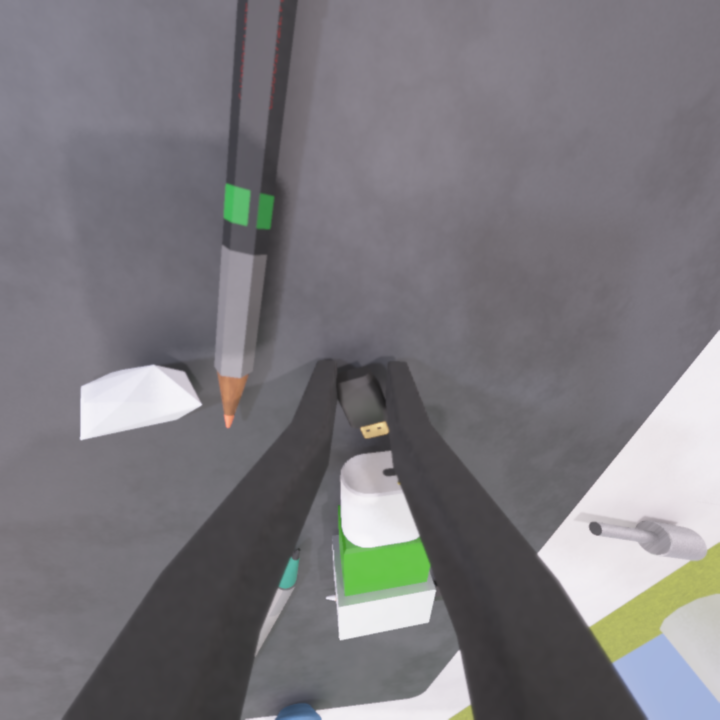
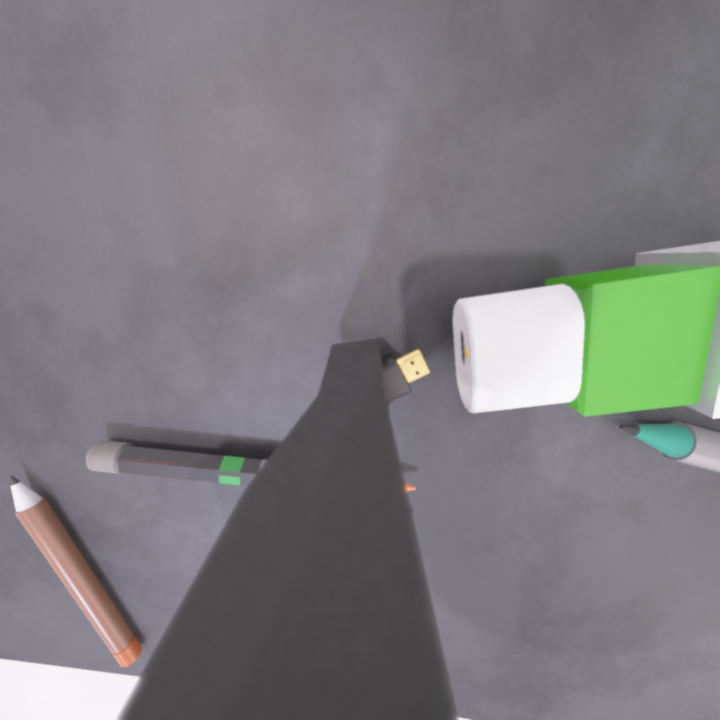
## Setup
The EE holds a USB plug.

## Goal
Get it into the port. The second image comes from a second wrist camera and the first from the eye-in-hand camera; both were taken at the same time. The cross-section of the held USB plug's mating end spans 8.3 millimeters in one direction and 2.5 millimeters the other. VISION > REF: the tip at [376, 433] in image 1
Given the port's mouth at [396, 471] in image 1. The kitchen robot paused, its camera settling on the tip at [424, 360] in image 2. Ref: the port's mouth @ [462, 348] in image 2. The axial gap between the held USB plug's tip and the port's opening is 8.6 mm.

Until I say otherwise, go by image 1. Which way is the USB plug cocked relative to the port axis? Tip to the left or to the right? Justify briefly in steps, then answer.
Tip at [376, 433]
20 mm back along its center line: [356, 386]
If it were straight, that would be at [378, 380]
The difference has a component of 21.3 px to the left
At about 3.44 px/mm, that's 21.3 / 3.44 = 6.2 mm
Its back end leans asin(6.2 / 20) = 18° that way, so its tip points to the right
Answer: right
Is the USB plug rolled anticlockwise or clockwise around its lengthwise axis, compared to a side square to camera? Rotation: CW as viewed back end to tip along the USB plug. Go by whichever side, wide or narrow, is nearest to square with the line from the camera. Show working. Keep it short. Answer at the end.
Across its tip, its midline runs from [364, 436] to [388, 430]
Square to the camera, that would run from [364, 438] to [388, 428]
So it's rolled about 14° clockwise
Answer: clockwise
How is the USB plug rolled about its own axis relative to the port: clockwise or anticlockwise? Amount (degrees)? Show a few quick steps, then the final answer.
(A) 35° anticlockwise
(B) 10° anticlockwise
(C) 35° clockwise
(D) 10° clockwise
Across its tip, its midline runs from [364, 436] to [388, 430]
Matched to the port, that would run from [364, 438] to [388, 429]
So it's rolled about 10° clockwise
Answer: D
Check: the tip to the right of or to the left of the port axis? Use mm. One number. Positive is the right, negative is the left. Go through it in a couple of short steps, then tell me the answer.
Tip at [376, 433], port at [396, 471]
Gap along the axis ≈ 8.6 mm
Pushed straight in, it lands at [375, 453]
Its miss has a component of 22.1 px to the left
Scale that way ≈ 3.12 px/mm
Offset = 22.1 / 3.12 = 7.1 mm
Answer: -7.1
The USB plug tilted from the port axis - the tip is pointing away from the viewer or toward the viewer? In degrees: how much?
7° away
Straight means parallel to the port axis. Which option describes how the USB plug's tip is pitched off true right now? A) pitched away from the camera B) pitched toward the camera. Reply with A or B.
A
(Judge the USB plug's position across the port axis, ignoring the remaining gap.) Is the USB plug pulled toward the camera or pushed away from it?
pushed
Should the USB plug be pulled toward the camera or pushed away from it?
pulled
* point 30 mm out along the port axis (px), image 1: [403, 390]
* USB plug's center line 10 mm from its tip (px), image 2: [392, 376]
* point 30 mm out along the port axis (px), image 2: [344, 363]
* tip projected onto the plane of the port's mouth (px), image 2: [455, 356]
